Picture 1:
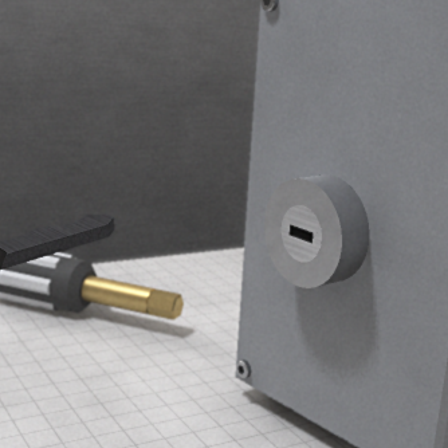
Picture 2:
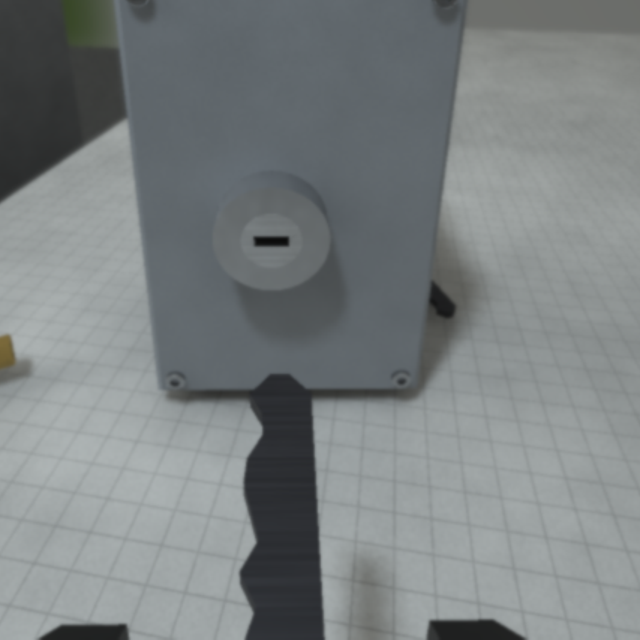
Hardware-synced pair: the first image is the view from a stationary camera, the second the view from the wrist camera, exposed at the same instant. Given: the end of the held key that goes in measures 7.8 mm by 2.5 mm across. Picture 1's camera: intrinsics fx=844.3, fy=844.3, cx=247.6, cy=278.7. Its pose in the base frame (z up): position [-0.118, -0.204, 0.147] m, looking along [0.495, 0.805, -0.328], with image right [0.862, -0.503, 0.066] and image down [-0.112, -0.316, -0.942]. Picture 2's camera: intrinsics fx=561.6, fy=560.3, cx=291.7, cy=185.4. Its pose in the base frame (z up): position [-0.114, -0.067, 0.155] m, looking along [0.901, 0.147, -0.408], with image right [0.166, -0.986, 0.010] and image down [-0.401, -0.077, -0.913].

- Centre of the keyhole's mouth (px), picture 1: [301, 233]
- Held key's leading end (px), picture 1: [110, 221]
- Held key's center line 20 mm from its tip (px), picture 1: [15, 249]
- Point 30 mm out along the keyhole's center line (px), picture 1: [202, 252]
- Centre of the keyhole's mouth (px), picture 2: [271, 241]
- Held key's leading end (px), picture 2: [279, 380]
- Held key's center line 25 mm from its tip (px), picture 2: [279, 607]
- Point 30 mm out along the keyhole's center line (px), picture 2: [269, 326]
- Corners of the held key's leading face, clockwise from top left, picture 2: [270, 373], [289, 373], [288, 386], [270, 386]
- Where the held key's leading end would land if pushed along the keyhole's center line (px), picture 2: [279, 198]
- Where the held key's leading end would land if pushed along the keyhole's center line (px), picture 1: [310, 192]

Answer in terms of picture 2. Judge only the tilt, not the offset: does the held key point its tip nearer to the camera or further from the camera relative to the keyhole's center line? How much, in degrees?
Nearer, 7°

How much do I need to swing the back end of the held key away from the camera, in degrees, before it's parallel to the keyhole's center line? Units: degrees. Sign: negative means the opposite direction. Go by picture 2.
-7

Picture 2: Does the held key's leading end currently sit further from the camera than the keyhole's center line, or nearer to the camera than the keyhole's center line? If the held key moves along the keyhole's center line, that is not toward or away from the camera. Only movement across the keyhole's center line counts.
Nearer

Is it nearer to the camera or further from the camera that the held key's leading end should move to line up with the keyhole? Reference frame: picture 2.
Further

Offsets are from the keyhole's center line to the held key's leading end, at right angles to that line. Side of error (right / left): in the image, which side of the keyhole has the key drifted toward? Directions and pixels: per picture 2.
Right

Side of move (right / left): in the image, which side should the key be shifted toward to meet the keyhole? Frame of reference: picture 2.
Left

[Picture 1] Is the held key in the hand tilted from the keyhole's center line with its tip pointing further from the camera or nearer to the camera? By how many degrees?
Nearer, 3°

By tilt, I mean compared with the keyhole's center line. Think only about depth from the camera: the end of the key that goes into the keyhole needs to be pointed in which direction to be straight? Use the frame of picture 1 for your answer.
Away from the camera

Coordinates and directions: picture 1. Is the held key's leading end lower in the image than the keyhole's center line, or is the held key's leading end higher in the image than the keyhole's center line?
Higher

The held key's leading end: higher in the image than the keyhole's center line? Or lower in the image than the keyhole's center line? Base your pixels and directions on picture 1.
Higher
